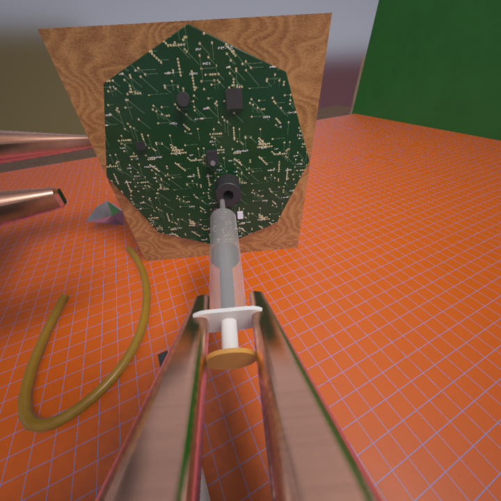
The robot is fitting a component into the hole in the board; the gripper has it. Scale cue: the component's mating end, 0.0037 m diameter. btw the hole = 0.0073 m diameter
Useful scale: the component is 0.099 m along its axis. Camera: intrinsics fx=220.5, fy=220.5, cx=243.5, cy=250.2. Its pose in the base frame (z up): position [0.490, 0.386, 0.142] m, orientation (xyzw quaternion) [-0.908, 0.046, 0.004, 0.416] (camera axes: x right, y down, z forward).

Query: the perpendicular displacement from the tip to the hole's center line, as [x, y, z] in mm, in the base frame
[4.2, 0.0, -1.4]
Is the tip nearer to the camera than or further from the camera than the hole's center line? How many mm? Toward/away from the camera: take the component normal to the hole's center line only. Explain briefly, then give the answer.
Tip at (222, 200), hole at (228, 195)
Gap along the axis ≈ 10.0 mm
Pushed straight in, it lands at (222, 194)
Its miss has a component of 1.4 px nearer to the camera
Scale that way ≈ 1.33 px/mm
Offset = 1.4 / 1.33 = 1.1 mm
Answer: nearer, 1.1 mm
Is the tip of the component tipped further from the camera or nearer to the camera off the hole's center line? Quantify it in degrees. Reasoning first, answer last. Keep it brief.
Tip at (222, 200)
50 mm back along its center line: (225, 257)
If it were straight, that would be at (222, 249)
The difference has a component of 8.3 px further from the camera
At about 1.51 px/mm, that's 8.3 / 1.51 = 5.5 mm
Its back end leans asin(5.5 / 50) = 6° that way, so its tip points nearer to the camera
Answer: nearer, 6 degrees
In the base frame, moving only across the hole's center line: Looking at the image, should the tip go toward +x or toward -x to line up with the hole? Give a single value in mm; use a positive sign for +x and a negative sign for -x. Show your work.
Move to the right ≈ 4.3 mm, along [1.00, 0.00, -0.07]
Move further from the camera ≈ 1.1 mm, along [-0.07, 0.00, -1.00]
x: 4.3 × 1.0 + 1.1 × -0.07 = 4.2 mm
Answer: +4.2
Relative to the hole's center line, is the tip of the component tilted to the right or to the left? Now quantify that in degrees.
left, 1 degree
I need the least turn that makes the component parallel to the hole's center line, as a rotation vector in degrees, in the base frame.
[-6, 0, -1]
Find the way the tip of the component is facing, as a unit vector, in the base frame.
[-0.01, 0.99, 0.11]
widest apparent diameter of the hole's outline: 10 px
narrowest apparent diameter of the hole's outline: 10 px
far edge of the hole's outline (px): (228, 200)
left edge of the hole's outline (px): (223, 195)
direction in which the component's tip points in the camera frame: [-0.10, -0.73, 0.68]
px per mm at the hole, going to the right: 1.4
